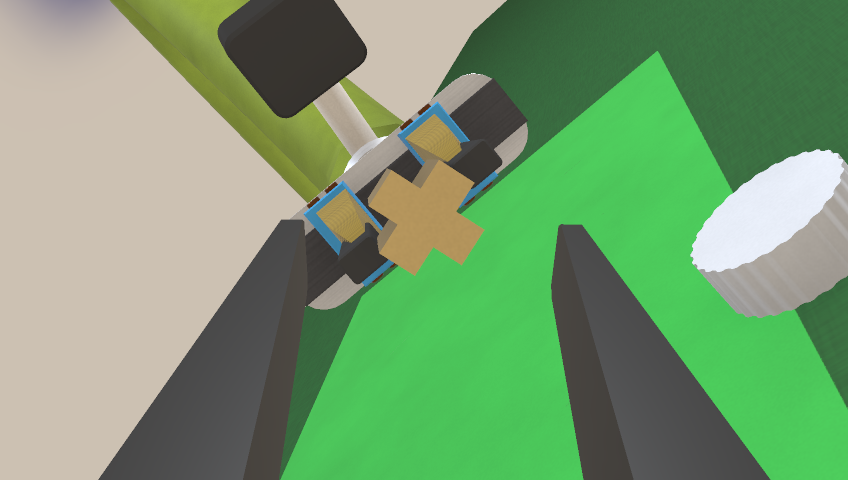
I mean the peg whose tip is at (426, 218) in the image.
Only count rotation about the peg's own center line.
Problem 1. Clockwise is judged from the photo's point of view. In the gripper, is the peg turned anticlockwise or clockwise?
Anticlockwise

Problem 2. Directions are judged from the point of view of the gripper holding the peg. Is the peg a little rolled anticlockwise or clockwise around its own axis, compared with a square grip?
Clockwise

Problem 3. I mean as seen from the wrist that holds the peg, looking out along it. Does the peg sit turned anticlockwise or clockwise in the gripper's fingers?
Clockwise

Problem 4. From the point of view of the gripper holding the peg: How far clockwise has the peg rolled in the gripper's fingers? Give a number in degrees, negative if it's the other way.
17

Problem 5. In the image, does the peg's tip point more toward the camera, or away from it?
Toward
